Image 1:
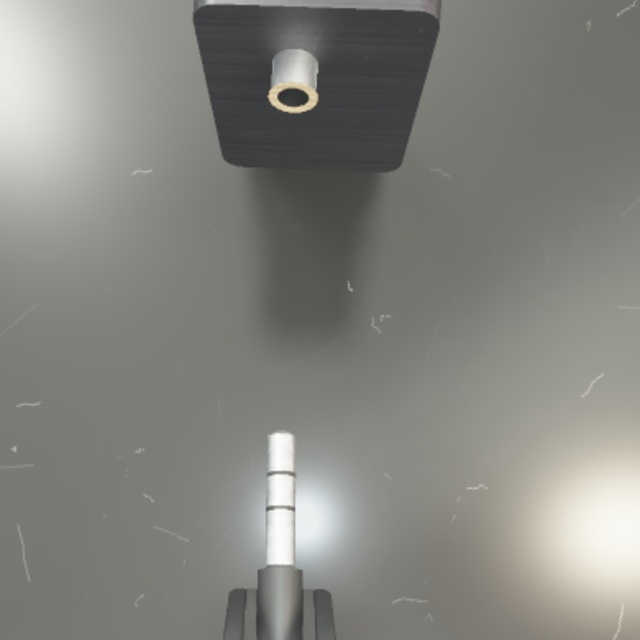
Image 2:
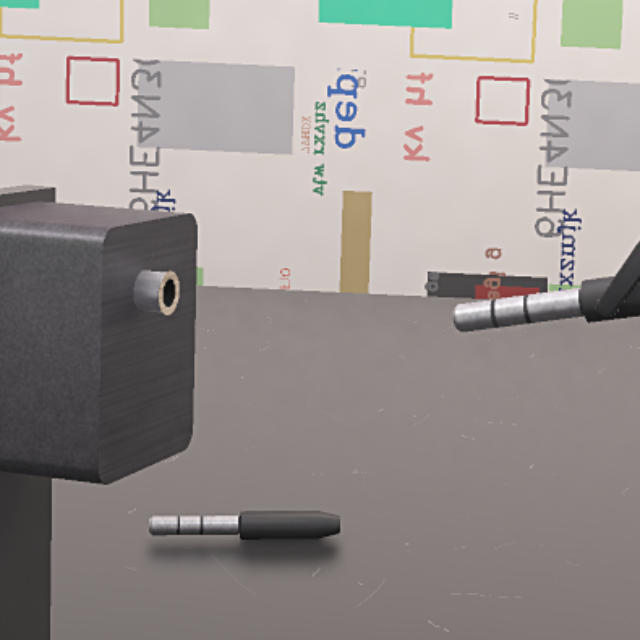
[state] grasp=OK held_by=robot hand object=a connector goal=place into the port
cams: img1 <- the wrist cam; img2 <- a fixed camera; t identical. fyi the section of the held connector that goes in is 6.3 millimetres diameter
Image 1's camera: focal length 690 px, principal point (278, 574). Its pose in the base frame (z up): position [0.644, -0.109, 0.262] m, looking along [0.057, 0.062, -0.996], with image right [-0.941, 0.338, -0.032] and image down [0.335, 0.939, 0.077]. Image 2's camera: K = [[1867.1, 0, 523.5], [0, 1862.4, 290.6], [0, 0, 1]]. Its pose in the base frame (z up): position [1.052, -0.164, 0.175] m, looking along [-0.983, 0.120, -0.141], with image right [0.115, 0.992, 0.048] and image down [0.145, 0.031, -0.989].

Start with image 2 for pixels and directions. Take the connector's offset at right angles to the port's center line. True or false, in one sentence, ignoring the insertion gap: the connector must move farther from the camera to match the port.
False, it must not move farther from the camera.
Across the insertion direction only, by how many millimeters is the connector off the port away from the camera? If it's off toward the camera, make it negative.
+1 mm
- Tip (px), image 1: (281, 434)
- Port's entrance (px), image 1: (293, 97)
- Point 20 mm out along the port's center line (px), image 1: (287, 196)
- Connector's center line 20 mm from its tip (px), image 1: (280, 524)
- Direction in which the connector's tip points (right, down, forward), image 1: [0.01, -0.99, 0.13]
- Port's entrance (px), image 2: (169, 293)
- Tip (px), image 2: (455, 319)
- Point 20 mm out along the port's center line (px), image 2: (248, 300)
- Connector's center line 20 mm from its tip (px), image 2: (542, 307)
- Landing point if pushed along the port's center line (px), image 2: (171, 292)
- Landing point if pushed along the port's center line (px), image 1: (299, 97)
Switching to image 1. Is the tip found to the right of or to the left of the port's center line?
Right
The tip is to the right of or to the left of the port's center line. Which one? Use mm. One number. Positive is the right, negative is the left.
1
